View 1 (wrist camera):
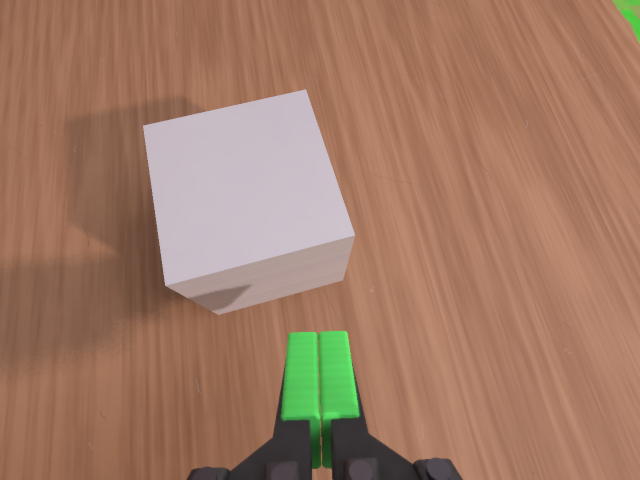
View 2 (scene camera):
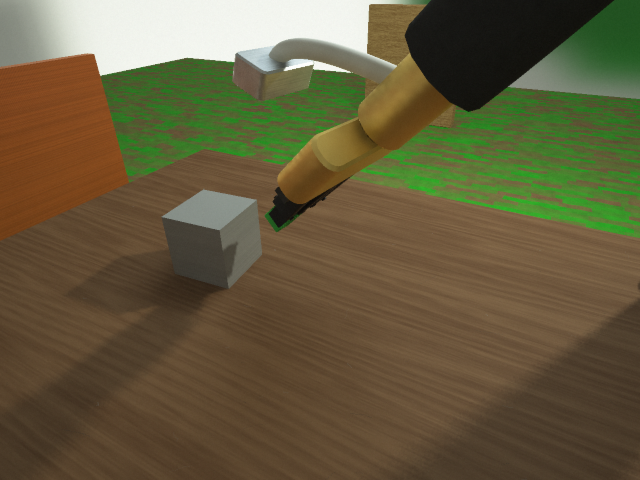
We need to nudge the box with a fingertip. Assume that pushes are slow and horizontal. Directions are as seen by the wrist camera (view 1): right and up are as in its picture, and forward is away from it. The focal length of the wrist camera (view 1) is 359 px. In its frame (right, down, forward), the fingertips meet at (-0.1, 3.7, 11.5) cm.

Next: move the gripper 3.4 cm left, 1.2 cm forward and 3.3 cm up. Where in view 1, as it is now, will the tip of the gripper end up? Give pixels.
(222, 251)

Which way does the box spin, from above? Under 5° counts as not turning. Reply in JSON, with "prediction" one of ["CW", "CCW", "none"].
{"prediction": "CW"}

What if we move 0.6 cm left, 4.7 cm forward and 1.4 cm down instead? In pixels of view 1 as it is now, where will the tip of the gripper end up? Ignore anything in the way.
(306, 354)

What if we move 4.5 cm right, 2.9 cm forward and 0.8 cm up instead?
(431, 312)
